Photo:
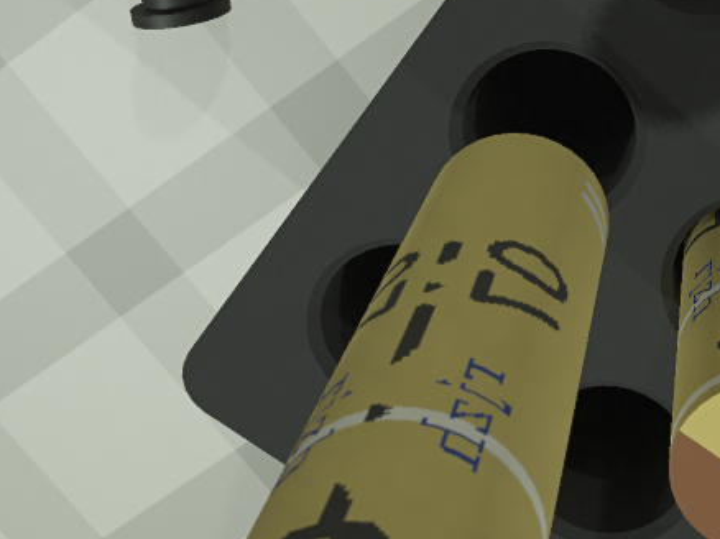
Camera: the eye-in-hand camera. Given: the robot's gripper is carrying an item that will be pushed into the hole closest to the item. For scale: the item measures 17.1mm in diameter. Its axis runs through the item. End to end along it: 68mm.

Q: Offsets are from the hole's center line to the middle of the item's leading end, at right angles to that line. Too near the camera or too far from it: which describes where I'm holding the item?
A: Too near the camera.
